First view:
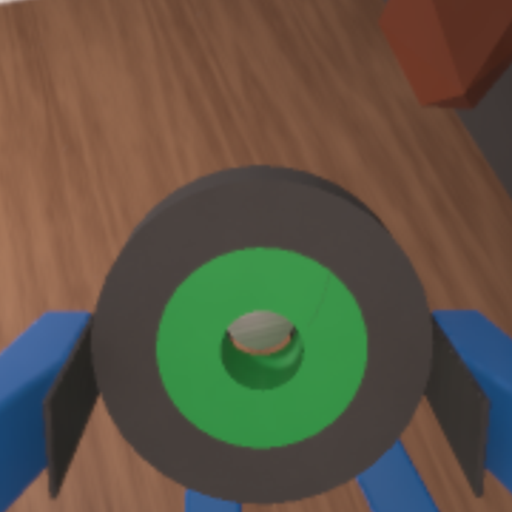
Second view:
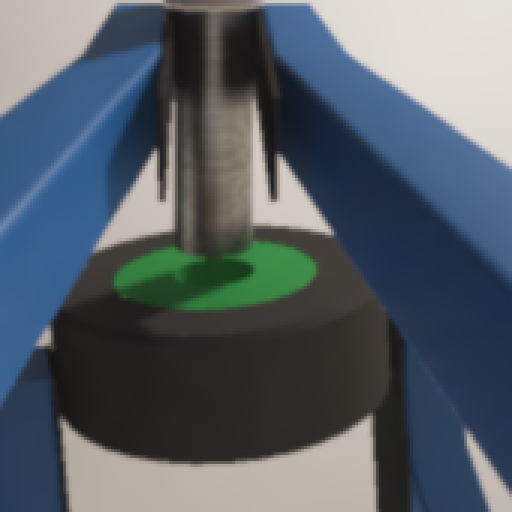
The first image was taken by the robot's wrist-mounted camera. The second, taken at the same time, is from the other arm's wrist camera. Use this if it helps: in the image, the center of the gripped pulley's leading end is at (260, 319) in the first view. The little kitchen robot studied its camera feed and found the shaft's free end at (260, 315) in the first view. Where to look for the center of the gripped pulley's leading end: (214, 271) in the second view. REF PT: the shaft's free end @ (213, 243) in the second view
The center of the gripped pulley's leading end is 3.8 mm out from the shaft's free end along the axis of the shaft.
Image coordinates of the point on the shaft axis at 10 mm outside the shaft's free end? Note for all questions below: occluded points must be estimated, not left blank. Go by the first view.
(265, 331)
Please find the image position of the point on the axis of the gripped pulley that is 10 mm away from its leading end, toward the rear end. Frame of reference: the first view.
(261, 341)
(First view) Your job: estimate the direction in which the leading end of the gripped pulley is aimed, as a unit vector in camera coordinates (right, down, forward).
[0.00, -0.32, 0.95]
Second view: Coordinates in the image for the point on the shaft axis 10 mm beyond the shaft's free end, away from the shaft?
(212, 319)
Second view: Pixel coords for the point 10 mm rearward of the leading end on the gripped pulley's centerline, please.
(220, 348)
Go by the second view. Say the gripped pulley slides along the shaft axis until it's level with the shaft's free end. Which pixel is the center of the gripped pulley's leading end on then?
(214, 242)
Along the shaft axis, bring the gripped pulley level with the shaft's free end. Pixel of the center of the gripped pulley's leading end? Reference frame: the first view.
(258, 313)
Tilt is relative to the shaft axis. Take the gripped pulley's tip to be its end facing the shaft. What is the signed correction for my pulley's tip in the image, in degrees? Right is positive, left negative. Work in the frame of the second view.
4°
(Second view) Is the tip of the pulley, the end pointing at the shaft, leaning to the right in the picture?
No
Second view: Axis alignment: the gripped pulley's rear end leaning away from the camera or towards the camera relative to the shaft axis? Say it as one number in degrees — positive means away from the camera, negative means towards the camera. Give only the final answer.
-4
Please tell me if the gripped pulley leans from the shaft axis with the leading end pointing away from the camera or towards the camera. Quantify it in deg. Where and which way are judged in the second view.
4 degrees away
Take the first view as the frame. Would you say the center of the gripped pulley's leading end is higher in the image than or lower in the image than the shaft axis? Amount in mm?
0.3 mm higher
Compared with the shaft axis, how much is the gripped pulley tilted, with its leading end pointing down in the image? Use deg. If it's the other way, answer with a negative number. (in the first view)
-5
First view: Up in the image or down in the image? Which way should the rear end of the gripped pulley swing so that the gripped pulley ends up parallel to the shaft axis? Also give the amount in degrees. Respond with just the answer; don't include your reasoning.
5 degrees up
